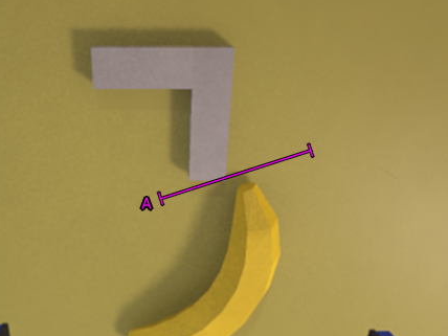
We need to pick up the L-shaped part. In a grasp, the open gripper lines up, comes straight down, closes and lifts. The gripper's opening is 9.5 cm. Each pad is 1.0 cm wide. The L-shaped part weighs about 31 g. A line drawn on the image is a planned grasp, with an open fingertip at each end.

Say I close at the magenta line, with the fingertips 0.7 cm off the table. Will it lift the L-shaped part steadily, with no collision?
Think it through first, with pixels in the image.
Open fingertips: (160, 198) and (310, 150)
Way in: clear.
The fingers overlap it by 0.5 cm from their tips.
They only catch its edge, so the first finger pushes it aside.
Answer: No.
